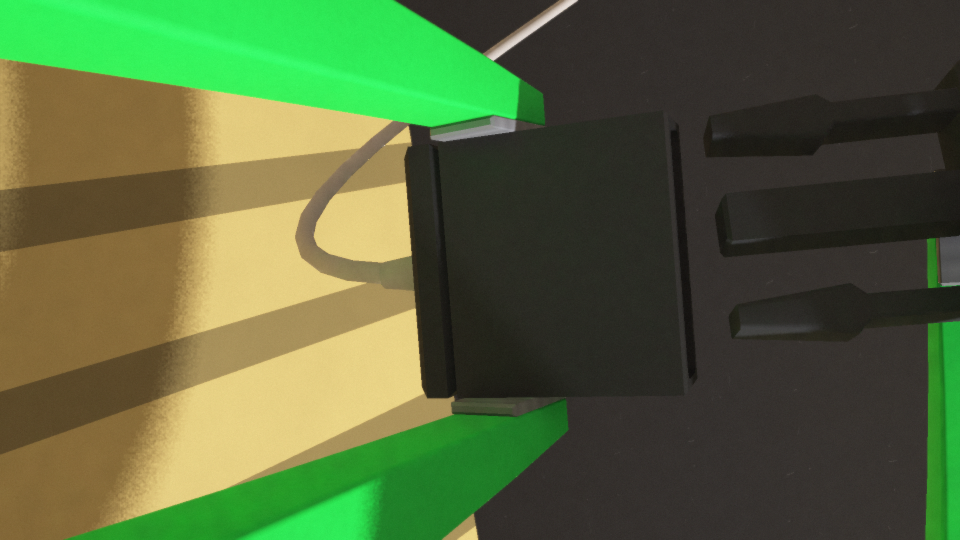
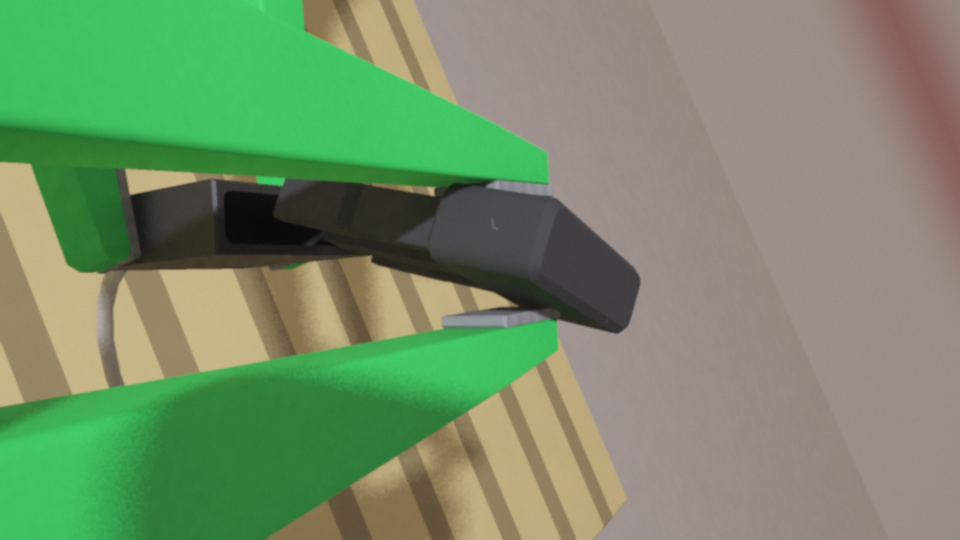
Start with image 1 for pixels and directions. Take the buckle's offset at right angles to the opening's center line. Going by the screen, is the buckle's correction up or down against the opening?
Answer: The correction is down on the screen.
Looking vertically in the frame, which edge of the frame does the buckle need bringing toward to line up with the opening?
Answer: The bottom edge
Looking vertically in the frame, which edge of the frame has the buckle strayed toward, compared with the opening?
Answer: The top edge
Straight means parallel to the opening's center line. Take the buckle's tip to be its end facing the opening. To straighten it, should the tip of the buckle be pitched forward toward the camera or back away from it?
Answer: The tip should be pitched back away from the camera.
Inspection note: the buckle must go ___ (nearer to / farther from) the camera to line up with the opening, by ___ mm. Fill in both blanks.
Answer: Nearer to, 0.6 mm
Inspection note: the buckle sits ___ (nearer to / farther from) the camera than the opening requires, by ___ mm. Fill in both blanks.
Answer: Farther from, 0.6 mm
